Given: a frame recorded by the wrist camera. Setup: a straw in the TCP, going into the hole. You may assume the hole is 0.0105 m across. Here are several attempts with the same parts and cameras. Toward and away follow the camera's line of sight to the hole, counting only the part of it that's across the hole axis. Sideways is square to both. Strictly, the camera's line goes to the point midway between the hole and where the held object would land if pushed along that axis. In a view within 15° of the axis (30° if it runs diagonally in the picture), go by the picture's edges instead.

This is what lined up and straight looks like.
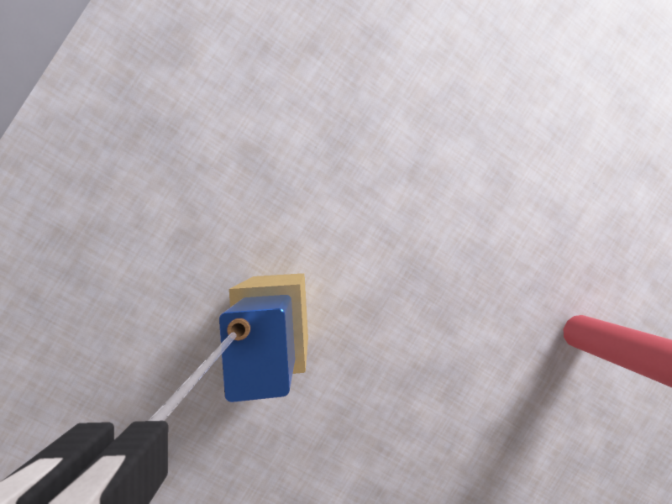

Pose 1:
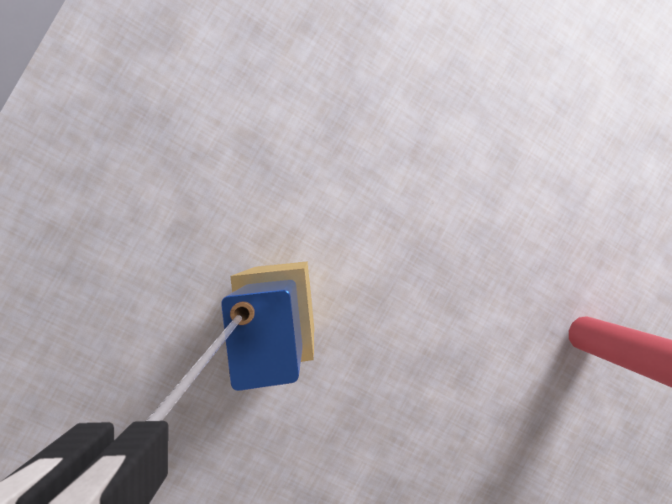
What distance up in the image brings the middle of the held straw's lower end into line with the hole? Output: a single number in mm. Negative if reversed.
+3

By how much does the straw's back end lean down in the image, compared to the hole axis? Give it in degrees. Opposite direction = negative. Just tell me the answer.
+7

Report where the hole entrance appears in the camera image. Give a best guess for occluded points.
(241, 313)

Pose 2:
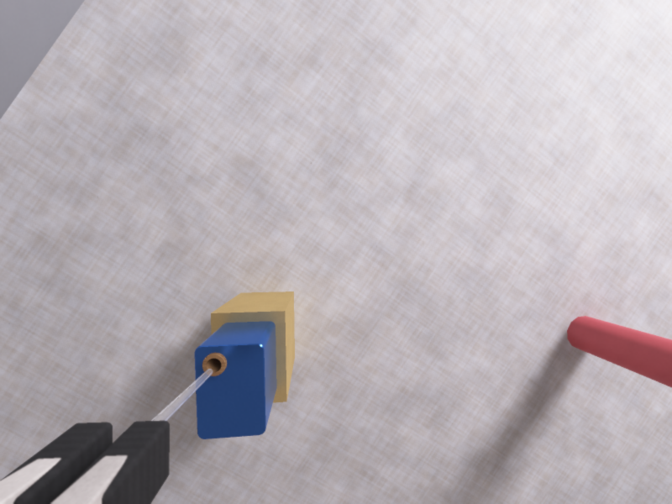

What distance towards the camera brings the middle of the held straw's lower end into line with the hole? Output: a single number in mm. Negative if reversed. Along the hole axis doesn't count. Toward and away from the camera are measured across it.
+1

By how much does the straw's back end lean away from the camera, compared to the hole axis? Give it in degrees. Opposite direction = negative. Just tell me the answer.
-16

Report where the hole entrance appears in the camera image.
(213, 365)

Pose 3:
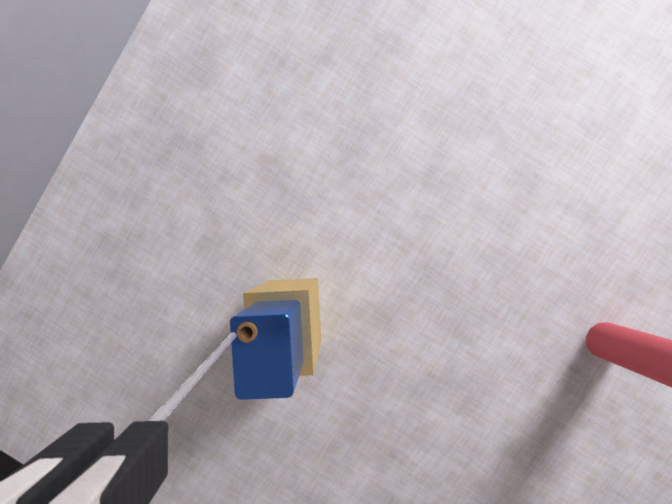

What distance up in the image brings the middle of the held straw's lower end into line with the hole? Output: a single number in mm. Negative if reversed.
-7

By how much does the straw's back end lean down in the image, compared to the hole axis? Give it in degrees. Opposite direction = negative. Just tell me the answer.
0

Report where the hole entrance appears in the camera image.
(246, 332)

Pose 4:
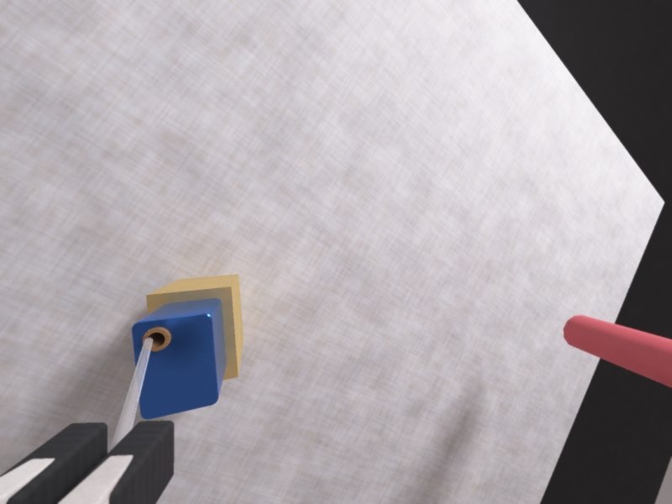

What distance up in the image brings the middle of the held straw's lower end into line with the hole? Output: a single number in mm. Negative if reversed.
-4

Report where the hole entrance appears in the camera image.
(156, 339)

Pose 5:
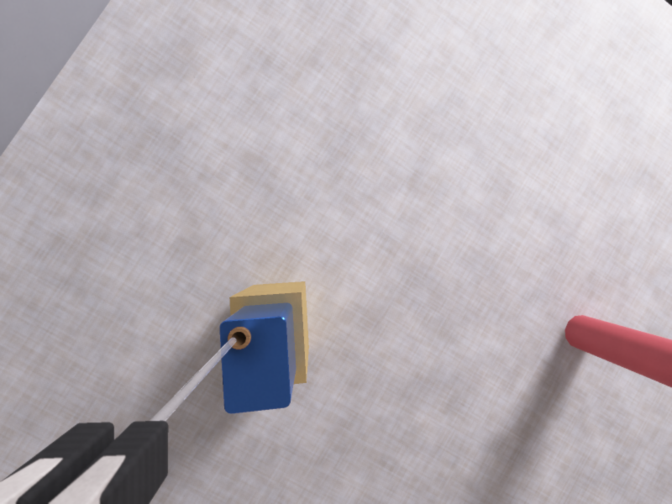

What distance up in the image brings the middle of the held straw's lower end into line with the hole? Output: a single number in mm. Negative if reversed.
-1

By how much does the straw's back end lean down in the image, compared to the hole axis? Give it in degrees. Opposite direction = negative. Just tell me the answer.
0

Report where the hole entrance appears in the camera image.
(238, 338)

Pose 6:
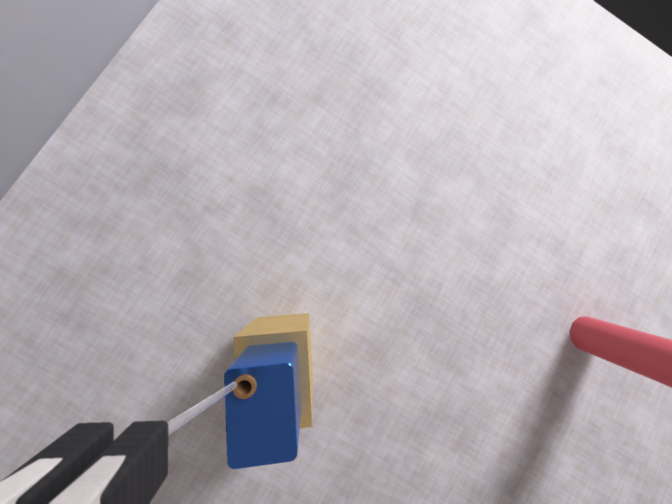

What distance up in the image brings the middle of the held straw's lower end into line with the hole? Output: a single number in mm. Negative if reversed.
-5

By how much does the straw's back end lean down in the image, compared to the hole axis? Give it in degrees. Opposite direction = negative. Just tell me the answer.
-14

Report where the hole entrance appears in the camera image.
(244, 387)

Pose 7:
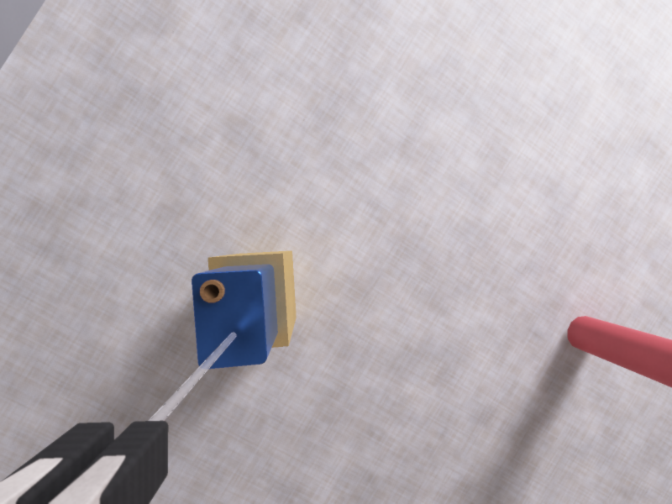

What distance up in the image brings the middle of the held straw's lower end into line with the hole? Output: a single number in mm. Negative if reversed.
+31

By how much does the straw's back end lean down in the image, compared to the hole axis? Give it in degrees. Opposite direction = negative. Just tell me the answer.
0

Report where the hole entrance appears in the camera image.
(211, 291)
